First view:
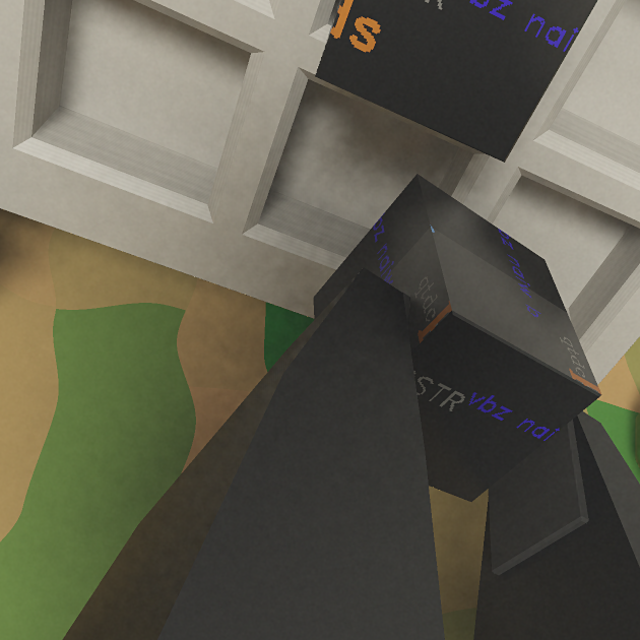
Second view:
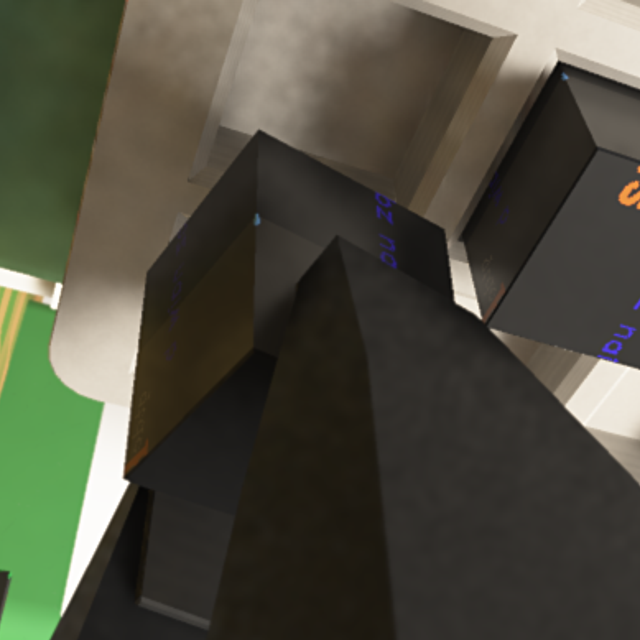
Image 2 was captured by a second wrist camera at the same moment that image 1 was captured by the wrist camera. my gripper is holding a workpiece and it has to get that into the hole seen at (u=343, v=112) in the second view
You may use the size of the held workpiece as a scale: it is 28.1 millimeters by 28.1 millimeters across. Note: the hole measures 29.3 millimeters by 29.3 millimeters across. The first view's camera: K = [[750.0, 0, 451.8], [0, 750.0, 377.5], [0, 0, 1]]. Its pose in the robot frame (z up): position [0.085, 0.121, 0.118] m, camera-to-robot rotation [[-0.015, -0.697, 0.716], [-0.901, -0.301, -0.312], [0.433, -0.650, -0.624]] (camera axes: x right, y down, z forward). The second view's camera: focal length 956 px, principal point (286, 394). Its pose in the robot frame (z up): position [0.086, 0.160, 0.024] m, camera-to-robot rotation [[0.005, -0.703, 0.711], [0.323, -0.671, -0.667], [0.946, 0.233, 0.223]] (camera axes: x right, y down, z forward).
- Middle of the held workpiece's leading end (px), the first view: (429, 277)
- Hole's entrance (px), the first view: (361, 195)
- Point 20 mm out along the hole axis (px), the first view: (349, 263)
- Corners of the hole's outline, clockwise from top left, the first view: (306, 84), (474, 159), (405, 286), (255, 229)
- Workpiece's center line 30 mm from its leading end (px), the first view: (459, 405)
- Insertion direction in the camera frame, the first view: [0.00, -0.69, 0.72]
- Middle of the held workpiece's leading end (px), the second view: (292, 249)
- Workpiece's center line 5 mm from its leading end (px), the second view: (292, 277)
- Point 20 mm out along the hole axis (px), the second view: (350, 195)
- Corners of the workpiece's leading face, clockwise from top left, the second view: (258, 127), (444, 227), (317, 344), (146, 270)
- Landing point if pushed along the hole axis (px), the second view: (291, 197)
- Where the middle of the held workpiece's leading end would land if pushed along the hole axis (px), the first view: (431, 236)
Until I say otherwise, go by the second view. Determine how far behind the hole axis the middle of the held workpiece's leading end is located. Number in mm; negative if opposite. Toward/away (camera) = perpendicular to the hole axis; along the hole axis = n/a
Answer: 12.5
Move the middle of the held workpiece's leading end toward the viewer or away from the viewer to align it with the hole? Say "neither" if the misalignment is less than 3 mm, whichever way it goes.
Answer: Toward
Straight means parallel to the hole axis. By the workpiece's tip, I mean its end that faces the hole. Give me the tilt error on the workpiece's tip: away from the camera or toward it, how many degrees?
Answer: Toward the camera, 9°
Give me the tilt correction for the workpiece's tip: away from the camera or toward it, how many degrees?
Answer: Away from the camera, 9°
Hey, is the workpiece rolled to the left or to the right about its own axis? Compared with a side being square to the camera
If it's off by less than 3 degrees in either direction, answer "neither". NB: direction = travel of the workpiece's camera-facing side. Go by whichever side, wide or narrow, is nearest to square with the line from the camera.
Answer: Right
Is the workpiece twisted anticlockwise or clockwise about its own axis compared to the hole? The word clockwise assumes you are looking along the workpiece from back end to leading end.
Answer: Clockwise
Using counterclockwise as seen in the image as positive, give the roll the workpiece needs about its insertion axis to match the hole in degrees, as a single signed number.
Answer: 15
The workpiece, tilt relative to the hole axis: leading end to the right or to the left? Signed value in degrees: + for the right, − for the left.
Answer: 1
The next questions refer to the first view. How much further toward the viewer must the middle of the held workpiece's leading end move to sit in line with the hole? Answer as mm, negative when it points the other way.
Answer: 6.5
